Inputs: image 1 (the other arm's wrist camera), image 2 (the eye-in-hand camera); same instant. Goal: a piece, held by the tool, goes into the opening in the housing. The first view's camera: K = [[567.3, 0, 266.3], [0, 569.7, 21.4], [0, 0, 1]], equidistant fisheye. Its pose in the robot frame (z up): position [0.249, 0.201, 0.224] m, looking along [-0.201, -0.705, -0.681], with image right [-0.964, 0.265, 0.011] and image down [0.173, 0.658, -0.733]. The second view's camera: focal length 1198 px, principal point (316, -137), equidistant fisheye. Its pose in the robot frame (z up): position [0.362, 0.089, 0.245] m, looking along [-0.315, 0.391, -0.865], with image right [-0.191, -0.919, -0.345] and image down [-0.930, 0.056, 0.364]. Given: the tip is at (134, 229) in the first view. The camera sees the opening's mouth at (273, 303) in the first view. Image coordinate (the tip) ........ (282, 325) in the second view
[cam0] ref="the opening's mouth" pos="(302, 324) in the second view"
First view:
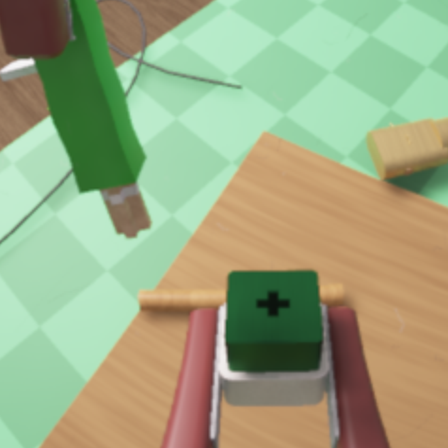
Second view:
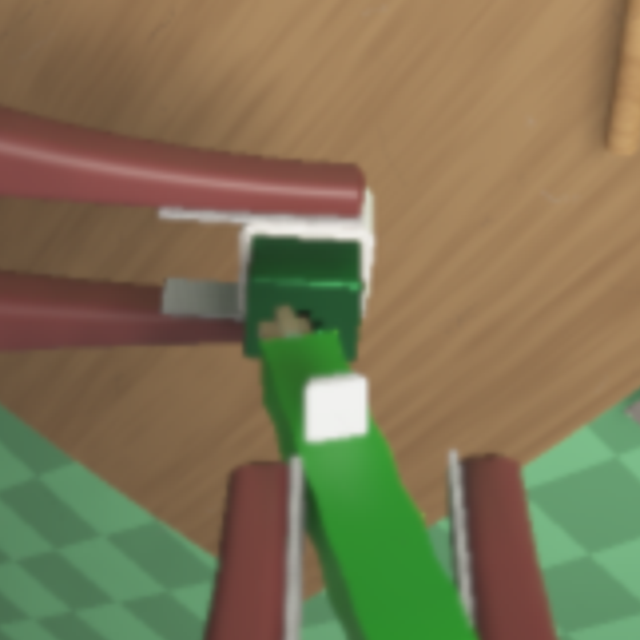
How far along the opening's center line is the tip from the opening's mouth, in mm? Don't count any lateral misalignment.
23.4 mm

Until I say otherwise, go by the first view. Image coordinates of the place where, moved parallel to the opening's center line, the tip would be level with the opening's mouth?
(153, 313)

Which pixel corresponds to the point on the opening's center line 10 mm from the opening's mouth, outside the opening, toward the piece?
(273, 270)

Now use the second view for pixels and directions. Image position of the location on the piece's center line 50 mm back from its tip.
(381, 576)

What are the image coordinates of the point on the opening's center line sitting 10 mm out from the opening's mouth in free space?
(300, 369)

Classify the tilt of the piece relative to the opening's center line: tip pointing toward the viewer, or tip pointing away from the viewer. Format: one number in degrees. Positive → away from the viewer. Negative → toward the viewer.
14

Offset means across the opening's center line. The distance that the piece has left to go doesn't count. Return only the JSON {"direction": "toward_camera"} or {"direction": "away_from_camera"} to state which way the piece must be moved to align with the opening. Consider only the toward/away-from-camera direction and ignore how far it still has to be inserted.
{"direction": "away_from_camera"}

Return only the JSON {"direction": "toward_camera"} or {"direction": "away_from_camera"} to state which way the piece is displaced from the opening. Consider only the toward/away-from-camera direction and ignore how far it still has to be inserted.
{"direction": "toward_camera"}

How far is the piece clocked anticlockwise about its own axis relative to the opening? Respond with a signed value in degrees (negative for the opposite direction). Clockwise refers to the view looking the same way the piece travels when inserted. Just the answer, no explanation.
3

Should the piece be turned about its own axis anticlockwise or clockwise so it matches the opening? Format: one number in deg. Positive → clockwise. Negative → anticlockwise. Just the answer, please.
3

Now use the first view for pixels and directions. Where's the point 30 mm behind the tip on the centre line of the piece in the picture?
(74, 60)

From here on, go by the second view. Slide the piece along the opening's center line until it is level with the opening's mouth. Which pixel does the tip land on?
(288, 215)

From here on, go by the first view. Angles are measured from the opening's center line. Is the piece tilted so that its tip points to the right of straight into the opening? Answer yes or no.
yes

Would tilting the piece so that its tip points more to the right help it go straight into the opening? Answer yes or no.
no
